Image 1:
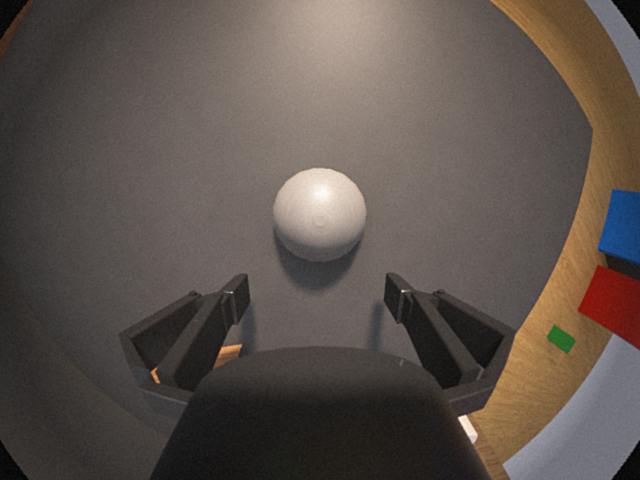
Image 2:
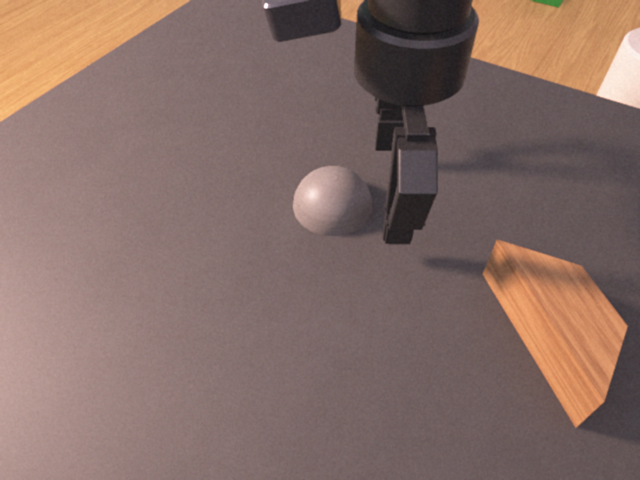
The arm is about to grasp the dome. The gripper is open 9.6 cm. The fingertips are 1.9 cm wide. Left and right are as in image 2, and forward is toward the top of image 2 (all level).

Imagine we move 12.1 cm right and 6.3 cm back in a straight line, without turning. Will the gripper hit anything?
Yes
